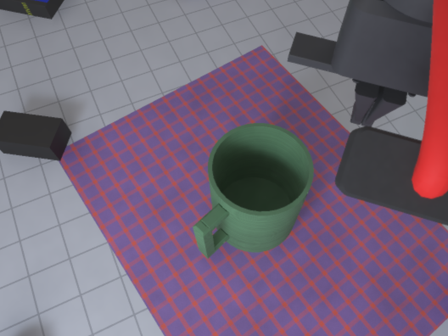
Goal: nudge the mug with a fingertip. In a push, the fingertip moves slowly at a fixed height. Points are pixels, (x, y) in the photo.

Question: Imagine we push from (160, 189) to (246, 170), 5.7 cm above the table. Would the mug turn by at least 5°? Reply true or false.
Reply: true
